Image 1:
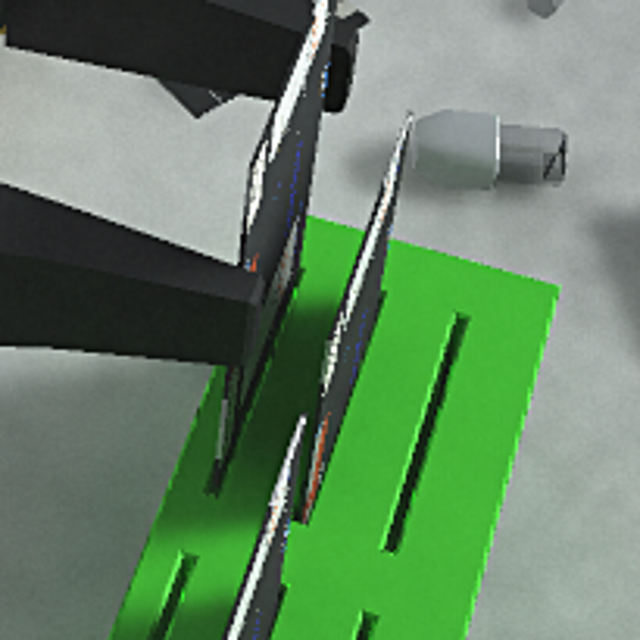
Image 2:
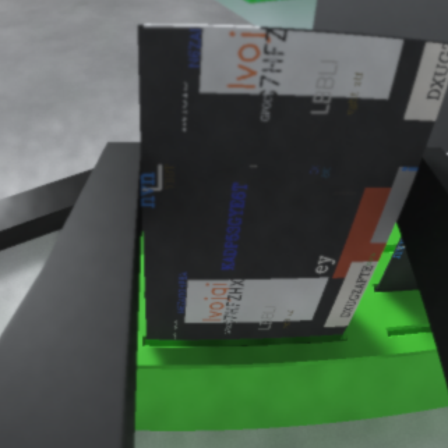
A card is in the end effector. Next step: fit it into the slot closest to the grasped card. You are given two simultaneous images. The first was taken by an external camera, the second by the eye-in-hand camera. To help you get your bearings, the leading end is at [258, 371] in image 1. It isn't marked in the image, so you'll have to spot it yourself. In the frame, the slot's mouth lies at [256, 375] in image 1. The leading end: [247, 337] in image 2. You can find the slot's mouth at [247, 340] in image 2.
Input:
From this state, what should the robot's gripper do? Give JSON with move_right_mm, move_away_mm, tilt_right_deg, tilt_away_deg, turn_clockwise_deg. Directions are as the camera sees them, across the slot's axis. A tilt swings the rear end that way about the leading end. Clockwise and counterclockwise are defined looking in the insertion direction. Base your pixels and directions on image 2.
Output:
{"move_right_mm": 0.3, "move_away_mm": -0.1, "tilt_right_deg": 0, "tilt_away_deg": 0, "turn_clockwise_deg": 0}
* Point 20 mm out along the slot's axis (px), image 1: [264, 309]
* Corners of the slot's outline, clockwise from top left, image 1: [291, 267], [301, 270], [218, 493], [207, 489]
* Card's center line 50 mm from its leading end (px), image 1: [280, 195]
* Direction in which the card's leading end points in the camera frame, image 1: [0.02, 0.71, 0.71]
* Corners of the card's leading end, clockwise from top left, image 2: [151, 337], [337, 332], [338, 334], [151, 340]
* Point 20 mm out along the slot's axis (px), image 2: [259, 297]
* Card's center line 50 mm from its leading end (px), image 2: [280, 201]
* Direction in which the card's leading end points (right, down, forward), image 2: [0.00, 0.77, 0.64]
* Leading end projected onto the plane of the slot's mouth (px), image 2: [247, 340]
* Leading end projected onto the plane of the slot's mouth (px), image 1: [257, 375]
